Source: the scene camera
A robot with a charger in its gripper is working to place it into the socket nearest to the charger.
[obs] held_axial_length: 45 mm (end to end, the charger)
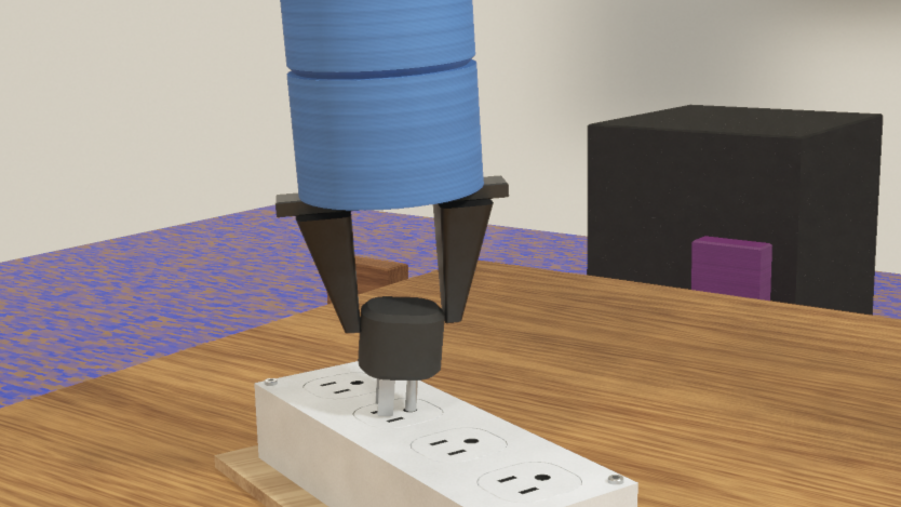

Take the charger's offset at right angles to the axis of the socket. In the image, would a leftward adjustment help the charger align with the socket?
No
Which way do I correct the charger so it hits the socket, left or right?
right
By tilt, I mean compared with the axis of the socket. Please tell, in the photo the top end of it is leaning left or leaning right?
right
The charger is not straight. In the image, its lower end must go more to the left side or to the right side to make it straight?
right
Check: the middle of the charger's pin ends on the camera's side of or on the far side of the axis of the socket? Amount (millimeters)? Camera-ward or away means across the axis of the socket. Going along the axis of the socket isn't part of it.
1.2 mm to the far side
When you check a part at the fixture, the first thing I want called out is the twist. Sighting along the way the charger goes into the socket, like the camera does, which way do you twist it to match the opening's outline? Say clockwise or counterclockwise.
counterclockwise
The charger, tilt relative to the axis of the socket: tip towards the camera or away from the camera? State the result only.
Away
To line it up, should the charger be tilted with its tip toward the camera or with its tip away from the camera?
Tilt it 3° with its tip toward the camera.
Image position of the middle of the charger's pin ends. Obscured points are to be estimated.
(396, 409)
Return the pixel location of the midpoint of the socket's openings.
(398, 412)
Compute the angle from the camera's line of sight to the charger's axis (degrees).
67
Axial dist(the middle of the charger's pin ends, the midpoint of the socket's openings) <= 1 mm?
Yes
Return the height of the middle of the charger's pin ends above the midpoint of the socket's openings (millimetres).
0.9
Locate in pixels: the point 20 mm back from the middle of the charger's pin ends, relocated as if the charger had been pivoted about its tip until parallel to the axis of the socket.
(394, 363)
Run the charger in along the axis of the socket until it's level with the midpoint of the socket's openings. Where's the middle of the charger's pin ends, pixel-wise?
(396, 411)
